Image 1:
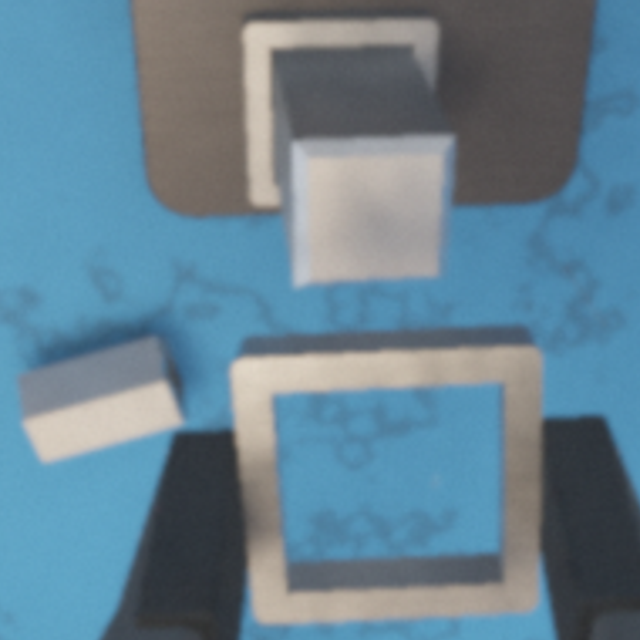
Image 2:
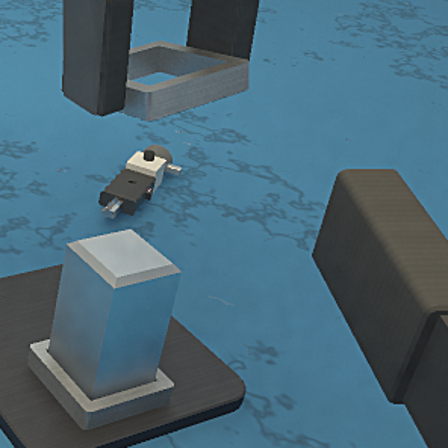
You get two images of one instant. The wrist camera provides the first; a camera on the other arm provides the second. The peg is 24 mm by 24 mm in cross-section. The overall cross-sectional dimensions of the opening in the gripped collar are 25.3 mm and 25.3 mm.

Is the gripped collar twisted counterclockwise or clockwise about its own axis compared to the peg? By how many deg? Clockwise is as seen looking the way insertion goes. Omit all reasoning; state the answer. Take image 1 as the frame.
Counterclockwise, 2.7°
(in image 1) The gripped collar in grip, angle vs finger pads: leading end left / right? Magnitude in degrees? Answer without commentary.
Left, 0.7°
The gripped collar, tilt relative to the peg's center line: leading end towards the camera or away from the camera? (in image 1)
Away
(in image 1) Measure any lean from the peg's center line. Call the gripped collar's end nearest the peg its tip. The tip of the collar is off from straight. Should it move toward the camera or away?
toward
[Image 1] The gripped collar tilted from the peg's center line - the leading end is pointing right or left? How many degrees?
Right, 4.0°
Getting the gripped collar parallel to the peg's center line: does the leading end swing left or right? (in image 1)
Left
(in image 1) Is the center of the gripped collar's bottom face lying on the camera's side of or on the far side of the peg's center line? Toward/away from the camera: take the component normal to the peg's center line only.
Far side
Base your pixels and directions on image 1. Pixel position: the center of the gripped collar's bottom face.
[389, 463]
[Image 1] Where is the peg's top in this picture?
[375, 219]
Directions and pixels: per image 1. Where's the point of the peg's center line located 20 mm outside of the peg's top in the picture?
[395, 282]
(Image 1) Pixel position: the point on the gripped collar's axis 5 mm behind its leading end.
[391, 482]
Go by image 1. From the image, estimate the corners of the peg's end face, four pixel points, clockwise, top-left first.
[308, 158], [443, 154], [437, 275], [309, 281]
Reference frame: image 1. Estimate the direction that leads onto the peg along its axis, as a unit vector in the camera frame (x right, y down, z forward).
[-0.14, -0.57, 0.81]
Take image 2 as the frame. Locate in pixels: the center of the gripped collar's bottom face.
[155, 92]
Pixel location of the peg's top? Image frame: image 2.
[124, 252]
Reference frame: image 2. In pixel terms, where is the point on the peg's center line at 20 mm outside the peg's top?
[136, 193]
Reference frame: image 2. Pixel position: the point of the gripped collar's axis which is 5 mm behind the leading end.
[154, 73]
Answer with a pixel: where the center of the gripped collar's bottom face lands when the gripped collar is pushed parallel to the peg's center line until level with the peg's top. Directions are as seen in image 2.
[119, 265]
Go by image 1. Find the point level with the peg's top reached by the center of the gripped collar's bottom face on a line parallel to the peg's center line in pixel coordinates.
[336, 252]
